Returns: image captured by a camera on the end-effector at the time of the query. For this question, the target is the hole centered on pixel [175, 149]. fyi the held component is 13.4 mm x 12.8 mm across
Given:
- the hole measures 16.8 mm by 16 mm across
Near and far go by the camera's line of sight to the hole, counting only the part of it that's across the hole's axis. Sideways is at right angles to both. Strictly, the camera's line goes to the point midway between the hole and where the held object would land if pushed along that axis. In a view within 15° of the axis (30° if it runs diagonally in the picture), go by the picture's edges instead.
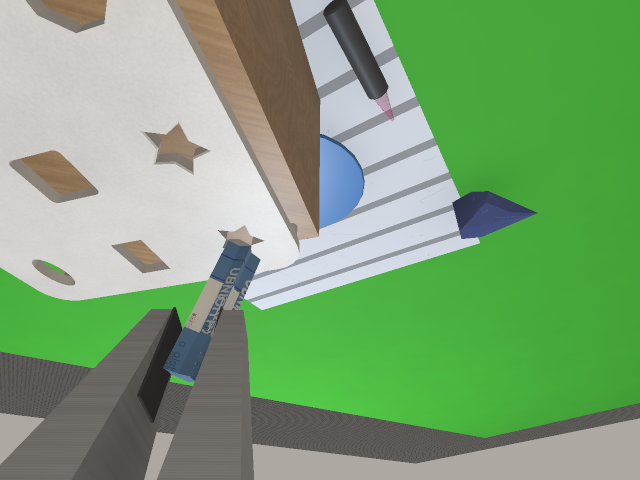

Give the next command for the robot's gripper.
Swing the held component's back end 13° right and 11° closer to the camera, pivoting on its tip. Twist it 17° counterclockwise, as seen from its back end. Move the held component 26.7 mm left and 34.2 mm closer to the camera. Then push it straight in.
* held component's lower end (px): (242, 251)
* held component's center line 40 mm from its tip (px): (190, 361)
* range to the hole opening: 11.6 cm
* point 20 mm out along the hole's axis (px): (155, 201)
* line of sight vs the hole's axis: 42°
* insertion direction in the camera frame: [0.00, -0.78, 0.63]
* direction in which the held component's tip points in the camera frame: [0.28, -0.80, 0.53]
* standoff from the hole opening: 4.3 mm
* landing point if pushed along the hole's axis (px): (243, 242)
